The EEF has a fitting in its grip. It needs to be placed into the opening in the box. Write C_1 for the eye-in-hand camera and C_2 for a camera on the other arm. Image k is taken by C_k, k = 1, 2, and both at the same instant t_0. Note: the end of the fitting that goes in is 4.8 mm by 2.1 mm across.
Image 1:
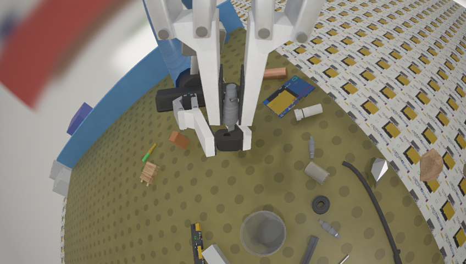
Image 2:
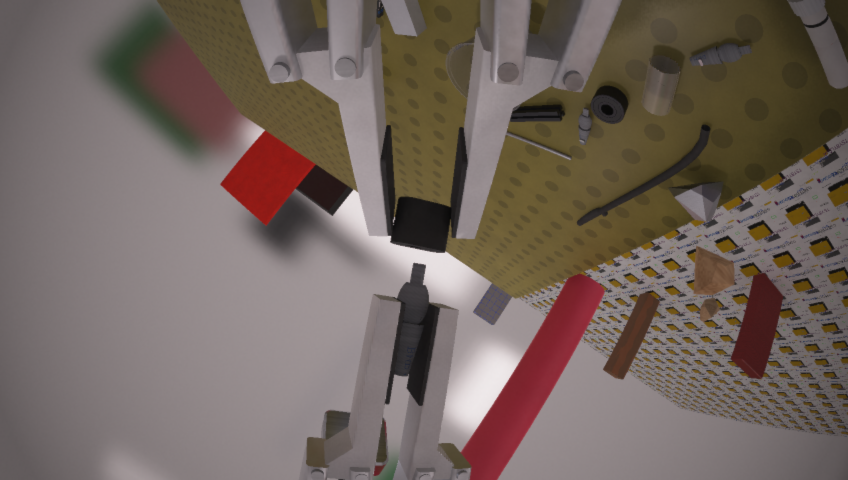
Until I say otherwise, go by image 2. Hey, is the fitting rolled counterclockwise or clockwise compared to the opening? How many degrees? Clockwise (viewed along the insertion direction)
Hard to tell from this view: somewhere between 2 deg clockwise and 32 deg counterclockwise. A closer look or another angle would help.
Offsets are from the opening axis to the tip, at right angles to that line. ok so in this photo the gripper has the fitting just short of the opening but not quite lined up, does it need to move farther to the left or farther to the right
farther to the left
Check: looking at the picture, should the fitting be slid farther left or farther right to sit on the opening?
Farther left
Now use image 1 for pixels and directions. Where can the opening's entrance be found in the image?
(227,134)
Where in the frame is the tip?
(230,129)
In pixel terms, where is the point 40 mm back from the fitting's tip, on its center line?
(231,86)
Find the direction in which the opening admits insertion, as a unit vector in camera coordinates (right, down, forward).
[-0.01, 0.58, 0.81]
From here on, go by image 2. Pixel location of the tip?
(419,263)
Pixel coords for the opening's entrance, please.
(414,247)
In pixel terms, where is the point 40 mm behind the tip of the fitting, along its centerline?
(400,374)
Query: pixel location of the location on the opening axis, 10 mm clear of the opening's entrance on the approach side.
(409,275)
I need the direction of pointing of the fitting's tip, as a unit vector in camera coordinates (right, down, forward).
[0.17, -0.98, 0.13]
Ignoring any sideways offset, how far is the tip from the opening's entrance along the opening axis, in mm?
5.4 mm
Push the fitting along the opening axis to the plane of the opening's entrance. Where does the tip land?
(421,248)
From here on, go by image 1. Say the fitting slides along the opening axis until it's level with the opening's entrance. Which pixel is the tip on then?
(230,134)
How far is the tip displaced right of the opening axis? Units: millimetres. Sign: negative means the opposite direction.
2.7
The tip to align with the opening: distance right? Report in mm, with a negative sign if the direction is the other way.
-2.7
